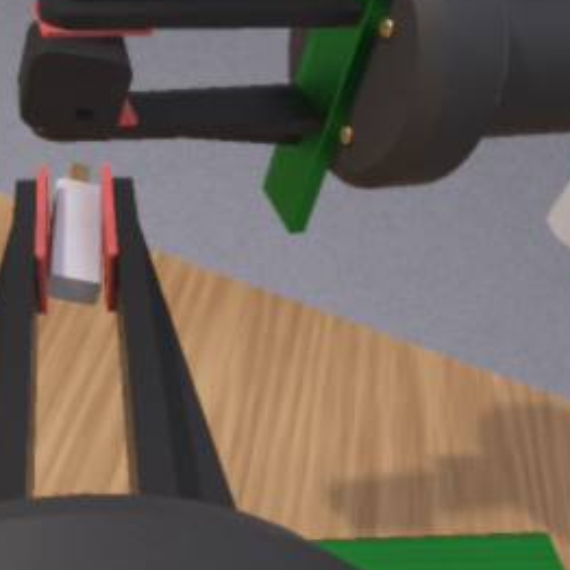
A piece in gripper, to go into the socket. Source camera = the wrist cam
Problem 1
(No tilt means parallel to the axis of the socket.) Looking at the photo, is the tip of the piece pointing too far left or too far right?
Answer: It's pointing too far right.

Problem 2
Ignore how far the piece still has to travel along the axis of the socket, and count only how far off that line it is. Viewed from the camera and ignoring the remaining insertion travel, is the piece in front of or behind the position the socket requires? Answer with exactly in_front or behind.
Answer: in_front

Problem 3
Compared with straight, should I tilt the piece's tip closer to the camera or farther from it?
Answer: Closer to the camera.

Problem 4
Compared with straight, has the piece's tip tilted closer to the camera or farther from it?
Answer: Farther from the camera.

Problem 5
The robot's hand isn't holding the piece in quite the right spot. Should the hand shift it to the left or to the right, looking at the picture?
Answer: It should shift it to the right.

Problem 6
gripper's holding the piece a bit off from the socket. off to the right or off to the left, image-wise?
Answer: to the left

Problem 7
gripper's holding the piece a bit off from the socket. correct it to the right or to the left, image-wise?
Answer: to the right
